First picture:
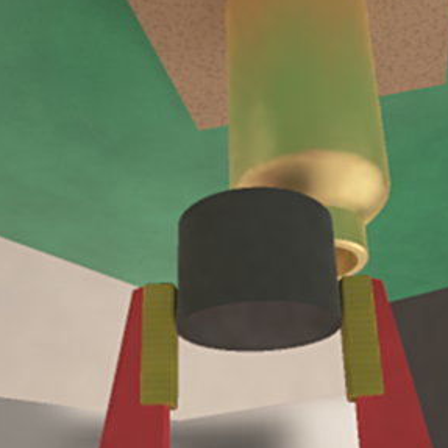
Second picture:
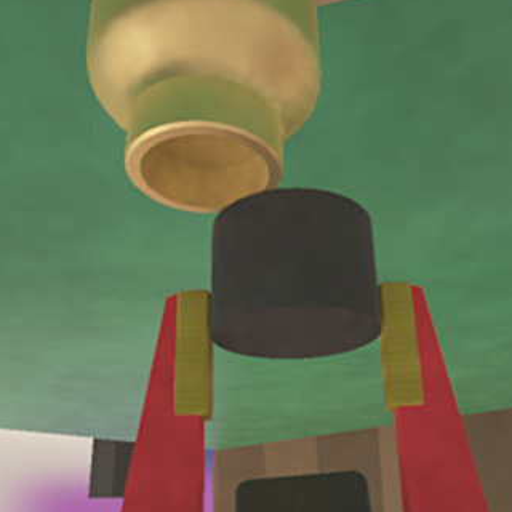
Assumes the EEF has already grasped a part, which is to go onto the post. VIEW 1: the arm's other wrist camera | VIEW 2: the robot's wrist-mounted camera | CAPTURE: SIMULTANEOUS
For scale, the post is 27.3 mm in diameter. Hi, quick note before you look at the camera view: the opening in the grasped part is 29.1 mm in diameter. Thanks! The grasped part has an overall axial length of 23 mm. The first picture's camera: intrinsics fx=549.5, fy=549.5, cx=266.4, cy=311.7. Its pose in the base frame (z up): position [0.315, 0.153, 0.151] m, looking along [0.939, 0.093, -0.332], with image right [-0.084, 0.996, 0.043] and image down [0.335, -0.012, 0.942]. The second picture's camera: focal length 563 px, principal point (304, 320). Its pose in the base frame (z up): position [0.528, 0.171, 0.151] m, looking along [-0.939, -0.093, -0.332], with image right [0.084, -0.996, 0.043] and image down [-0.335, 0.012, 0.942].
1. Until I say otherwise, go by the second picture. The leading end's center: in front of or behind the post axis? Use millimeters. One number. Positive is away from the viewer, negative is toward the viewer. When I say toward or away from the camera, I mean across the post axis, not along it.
20.1

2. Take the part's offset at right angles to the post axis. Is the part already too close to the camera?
No

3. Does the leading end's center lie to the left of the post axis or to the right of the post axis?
right

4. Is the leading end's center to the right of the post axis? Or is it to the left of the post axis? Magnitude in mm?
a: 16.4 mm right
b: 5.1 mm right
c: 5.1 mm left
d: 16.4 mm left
a

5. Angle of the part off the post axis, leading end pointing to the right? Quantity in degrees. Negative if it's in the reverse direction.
0

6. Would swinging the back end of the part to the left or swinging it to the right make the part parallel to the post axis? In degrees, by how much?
0°

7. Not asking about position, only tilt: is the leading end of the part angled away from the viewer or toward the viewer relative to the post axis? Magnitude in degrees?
0°
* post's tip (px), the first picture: (314, 264)
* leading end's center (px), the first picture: (255, 228)
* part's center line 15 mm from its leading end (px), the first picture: (258, 291)
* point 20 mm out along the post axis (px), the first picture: (320, 339)
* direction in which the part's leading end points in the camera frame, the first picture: [-0.04, -0.94, 0.33]
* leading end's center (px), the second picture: (292, 230)
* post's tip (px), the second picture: (205, 175)
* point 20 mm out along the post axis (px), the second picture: (203, 279)
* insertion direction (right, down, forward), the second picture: [-0.04, -0.94, 0.33]
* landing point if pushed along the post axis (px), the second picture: (292, 230)
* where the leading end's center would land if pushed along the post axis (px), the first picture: (255, 227)

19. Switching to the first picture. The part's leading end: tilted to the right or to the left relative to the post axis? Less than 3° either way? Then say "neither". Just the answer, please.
neither

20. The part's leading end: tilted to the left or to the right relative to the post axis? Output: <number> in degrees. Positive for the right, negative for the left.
0
